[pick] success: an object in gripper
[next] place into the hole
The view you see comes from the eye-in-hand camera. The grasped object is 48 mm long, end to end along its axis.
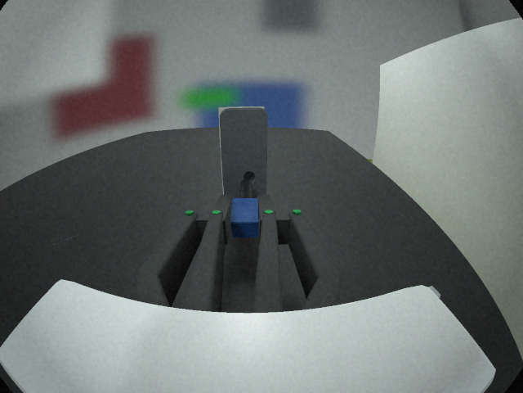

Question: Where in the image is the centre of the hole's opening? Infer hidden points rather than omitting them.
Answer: (249, 177)
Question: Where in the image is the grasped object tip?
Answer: (246, 182)
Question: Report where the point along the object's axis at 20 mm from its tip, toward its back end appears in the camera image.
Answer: (245, 199)
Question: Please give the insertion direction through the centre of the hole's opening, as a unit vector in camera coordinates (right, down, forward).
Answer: [-0.17, -0.41, 0.90]
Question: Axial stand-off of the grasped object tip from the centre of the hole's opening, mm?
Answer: 9.0 mm
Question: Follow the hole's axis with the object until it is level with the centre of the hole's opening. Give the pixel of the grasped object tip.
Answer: (245, 178)
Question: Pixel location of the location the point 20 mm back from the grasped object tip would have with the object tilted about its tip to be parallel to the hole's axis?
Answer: (249, 192)
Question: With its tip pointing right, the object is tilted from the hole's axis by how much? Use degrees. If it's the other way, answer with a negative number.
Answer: 13
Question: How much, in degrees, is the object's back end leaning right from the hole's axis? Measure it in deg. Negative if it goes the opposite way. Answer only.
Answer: -13
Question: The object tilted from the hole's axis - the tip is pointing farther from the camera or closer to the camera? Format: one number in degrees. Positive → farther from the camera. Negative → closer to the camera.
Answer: -17
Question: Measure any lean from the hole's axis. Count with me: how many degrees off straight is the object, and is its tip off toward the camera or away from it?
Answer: 17 degrees, toward the camera.
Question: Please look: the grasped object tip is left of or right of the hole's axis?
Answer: Left
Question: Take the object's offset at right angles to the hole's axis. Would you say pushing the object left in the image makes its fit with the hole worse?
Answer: Yes
